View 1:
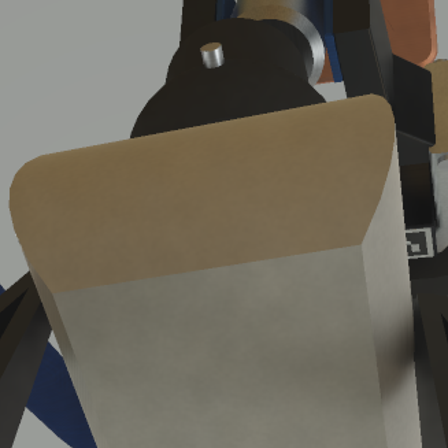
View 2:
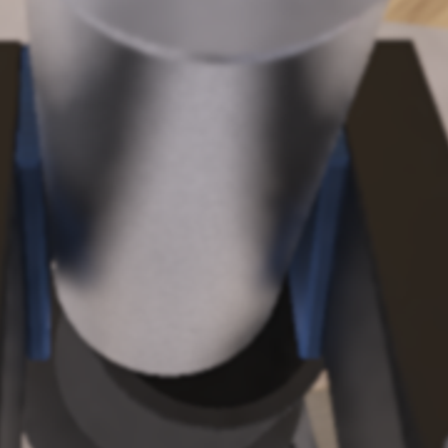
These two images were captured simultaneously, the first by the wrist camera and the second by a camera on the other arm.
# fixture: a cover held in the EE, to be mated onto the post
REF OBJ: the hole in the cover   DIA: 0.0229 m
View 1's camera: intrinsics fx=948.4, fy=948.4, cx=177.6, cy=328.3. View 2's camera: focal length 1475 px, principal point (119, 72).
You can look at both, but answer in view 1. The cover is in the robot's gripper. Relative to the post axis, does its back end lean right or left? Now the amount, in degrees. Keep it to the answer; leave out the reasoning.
Right, 7.0 degrees
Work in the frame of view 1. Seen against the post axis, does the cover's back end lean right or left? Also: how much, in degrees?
Right, 7.0 degrees
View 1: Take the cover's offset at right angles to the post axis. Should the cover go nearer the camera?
Yes
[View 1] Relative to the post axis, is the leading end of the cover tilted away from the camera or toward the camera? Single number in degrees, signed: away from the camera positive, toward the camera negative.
3.1
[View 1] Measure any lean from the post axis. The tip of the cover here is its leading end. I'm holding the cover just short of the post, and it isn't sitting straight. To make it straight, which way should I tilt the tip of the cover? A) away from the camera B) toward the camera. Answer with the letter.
B
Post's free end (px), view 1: (270, 61)
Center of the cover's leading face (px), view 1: (236, 87)
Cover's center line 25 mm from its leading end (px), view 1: (236, 147)
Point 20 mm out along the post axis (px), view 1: (258, 105)
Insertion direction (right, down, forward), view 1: [0.18, -0.62, 0.76]
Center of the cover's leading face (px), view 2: (211, 296)
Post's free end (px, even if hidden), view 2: (166, 267)
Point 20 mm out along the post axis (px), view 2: (159, 323)
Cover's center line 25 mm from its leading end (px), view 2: (169, 356)
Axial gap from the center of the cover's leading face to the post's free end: 1.23 cm
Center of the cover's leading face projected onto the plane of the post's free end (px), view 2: (220, 260)
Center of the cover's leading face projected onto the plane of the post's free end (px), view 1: (244, 61)
